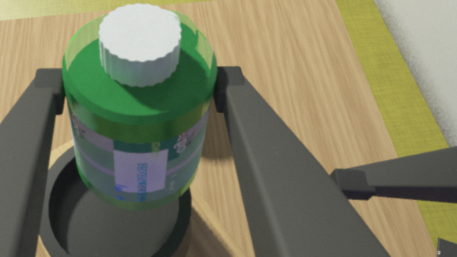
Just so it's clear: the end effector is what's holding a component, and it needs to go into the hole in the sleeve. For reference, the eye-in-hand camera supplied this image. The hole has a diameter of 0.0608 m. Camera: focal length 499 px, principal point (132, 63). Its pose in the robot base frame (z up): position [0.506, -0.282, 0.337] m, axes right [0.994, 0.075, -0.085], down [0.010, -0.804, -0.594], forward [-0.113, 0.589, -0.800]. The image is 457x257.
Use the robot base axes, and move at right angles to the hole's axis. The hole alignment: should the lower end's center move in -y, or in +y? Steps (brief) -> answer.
Move right ≈ -15.2 mm, along [0.95, 0.30, 0.00]
Move away from the camera ≈ -4.8 mm, along [-0.30, 0.95, 0.00]
y: -15.2 × 0.3 + -4.8 × 0.95 = -9.1 mm
So: -y
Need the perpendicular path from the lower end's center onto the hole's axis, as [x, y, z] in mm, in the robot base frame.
[-13.1, -9.1, 0.0]
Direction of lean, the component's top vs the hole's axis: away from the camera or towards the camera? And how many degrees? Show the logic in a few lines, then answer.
If it were straight, the component would be seen about 26° from end-on
It's seen about 31° from end-on
Its top leans 31 - 26 = 5° away from the camera, so its lower end points towards the camera
So: 5° away
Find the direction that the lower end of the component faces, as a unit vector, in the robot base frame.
[-0.08, -0.10, -0.99]
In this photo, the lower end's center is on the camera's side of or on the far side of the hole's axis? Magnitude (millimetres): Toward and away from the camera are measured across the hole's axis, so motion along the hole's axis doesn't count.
4.8 mm to the far side
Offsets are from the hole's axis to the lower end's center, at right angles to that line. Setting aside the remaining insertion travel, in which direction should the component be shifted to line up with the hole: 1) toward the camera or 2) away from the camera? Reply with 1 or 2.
1
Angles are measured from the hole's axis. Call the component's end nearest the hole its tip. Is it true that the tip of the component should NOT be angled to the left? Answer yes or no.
yes
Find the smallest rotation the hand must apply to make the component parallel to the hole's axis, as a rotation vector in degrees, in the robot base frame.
[6, -5, 0]
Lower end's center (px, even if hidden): (137, 155)
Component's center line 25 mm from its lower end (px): (138, 120)
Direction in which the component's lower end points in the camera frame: [0.00, 0.67, 0.75]
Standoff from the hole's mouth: 29.7 mm
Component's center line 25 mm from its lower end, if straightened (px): (132, 125)
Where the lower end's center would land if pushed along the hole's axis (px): (142, 183)
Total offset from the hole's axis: 16.0 mm
